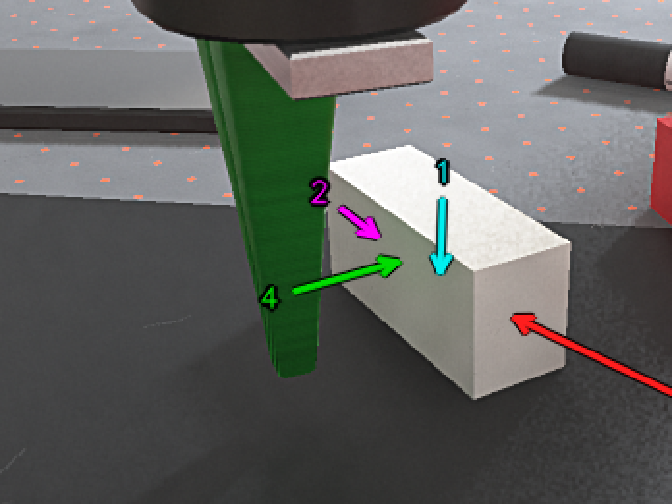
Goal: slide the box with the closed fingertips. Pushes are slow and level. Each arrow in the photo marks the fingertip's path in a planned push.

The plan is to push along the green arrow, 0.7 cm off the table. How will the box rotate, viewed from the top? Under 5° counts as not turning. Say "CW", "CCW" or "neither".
CW
